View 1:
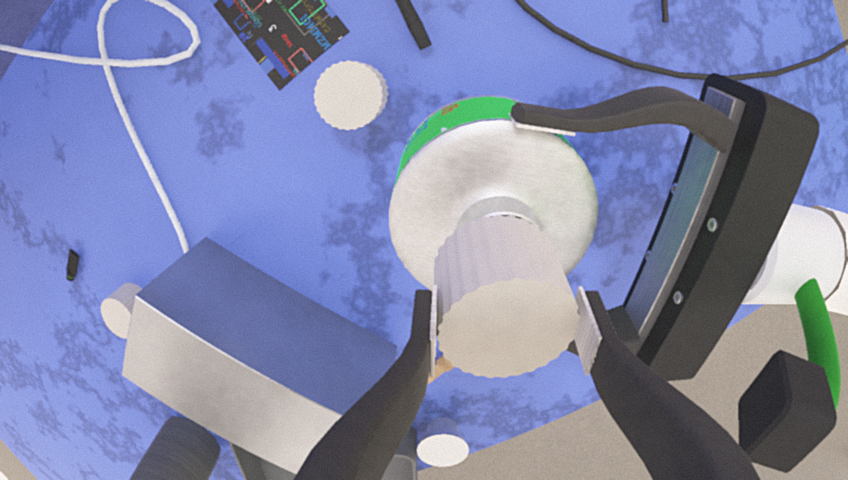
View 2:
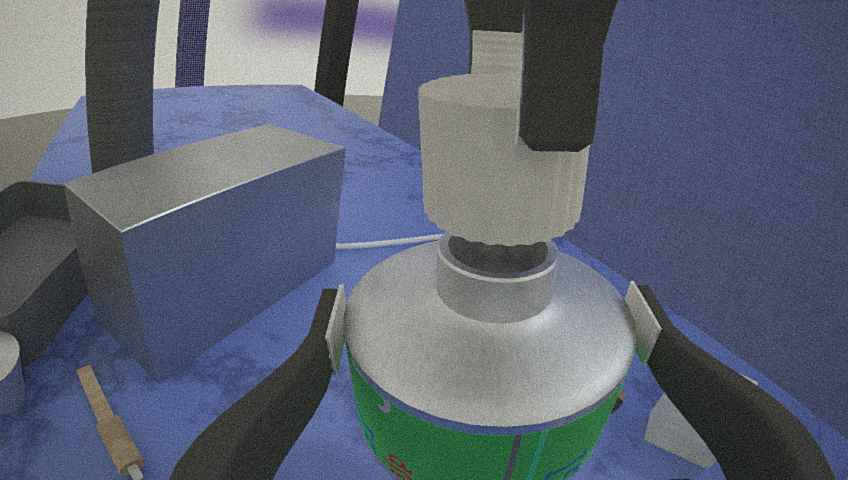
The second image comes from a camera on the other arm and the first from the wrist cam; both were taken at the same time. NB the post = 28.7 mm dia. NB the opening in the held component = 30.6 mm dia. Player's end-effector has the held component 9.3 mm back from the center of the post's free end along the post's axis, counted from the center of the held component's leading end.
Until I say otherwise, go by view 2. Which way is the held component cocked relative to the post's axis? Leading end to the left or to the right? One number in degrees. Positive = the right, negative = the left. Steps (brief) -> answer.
Leading end at (502, 203)
20 mm back along its center line: (505, 119)
If it were straight, that would be at (508, 117)
The difference has a component of 2.6 px to the left
At about 4.71 px/mm, that's 2.6 / 4.71 = 0.6 mm
Its tail end leans asin(0.6 / 20) = 2° that way, so its leading end points to the right
Final answer: 2
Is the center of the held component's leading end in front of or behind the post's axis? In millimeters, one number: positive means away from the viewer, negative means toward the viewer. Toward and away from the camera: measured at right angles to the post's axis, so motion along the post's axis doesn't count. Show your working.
View 2: leading end at (502, 203), post at (498, 245)
View 1: leading end at (494, 267), post at (501, 252)
Let g be the gap along the axis, d the offset away from view 2's camera, and s the offset to the right in view 2
s ≈ 0.1 mm
In view 2 it looks 9.7 mm out along the axis: 0.88 g + 0.48 d = 9.7
In view 1 it looks -2.8 mm across the axis (right is positive): -0.85 d + 0.53 s = -2.8
Solving: g = 9.2 mm, d = 3.4 mm
Final answer: 3.4
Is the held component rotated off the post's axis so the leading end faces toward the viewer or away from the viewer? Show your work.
If it were straight, the held component would be seen about 67° from end-on
It's seen about 63° from end-on
Its tail end leans 67 - 63 = 4° toward the viewer, so its leading end points away from the viewer
Final answer: Away
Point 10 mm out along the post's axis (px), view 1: (505, 271)
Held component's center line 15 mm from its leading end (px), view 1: (502, 301)
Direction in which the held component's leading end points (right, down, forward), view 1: [-0.02, -0.56, 0.83]
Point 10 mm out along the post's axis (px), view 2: (501, 206)
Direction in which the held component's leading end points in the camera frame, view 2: [0.04, 0.86, 0.52]
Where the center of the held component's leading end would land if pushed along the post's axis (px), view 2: (499, 239)
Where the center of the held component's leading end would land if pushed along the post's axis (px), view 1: (491, 249)
